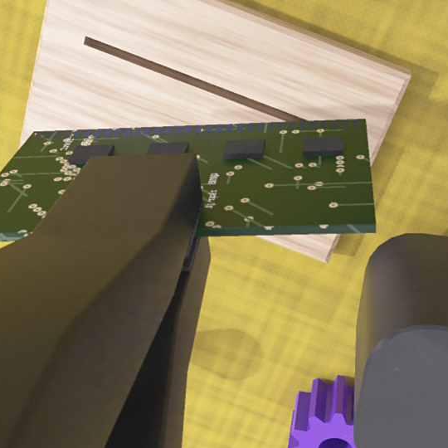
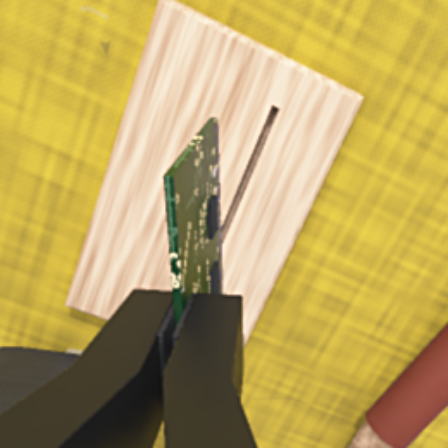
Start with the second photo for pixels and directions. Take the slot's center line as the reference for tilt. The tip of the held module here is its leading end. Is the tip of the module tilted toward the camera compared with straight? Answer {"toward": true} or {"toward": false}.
{"toward": true}

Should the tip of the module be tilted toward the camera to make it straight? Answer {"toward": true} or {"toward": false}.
{"toward": false}

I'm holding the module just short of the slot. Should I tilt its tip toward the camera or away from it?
Away from the camera.

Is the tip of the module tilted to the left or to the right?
The tip is tilted to the right.

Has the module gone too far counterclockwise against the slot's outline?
Yes

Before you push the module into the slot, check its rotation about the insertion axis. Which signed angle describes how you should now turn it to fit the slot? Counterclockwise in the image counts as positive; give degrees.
-23°
